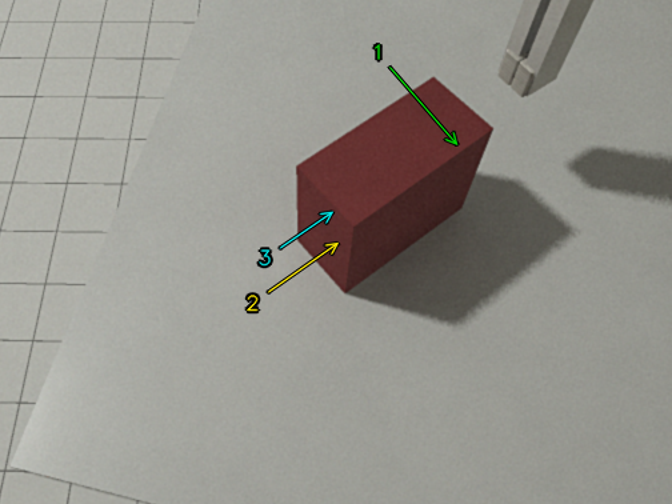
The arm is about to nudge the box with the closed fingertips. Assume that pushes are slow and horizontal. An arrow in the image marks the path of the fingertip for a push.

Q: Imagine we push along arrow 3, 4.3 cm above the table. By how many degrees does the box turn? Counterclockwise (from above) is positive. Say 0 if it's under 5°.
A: 0

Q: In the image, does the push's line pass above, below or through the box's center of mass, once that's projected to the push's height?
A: Through it

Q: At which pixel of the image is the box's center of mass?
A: (387, 189)

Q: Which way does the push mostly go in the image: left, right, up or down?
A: right
